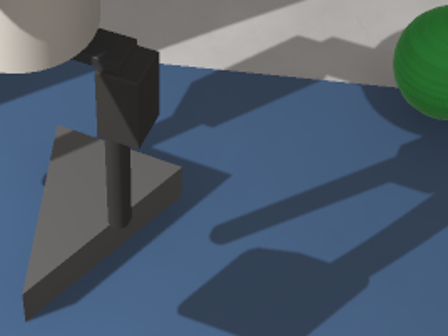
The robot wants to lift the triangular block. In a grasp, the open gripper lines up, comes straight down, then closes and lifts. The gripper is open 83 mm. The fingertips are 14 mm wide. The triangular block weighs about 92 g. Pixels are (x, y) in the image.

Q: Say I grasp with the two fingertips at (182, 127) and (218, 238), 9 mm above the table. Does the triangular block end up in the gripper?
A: No
